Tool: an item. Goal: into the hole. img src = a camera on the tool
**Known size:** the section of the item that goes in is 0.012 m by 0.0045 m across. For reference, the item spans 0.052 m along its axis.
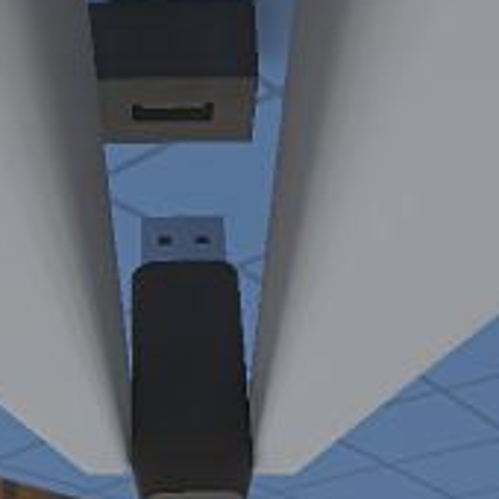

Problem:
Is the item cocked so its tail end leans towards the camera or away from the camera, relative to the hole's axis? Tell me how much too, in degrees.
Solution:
Towards, 17°
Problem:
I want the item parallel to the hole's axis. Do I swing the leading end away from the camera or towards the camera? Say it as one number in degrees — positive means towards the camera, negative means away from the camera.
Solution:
17
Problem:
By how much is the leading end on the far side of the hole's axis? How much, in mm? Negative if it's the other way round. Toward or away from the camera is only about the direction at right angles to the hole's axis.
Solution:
-4.0
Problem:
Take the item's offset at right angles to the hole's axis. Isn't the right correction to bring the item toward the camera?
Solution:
No
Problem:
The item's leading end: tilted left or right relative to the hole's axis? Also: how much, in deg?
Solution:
Left, 1°
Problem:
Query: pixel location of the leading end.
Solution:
(182, 226)
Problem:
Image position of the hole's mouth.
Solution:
(172, 112)
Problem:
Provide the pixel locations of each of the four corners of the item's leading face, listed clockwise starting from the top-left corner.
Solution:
(140, 216), (224, 214), (223, 236), (141, 238)
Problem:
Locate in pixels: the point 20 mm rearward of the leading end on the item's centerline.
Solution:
(186, 321)
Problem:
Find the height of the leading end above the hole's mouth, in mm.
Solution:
24.5 mm
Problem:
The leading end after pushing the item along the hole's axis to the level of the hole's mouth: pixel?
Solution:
(179, 97)
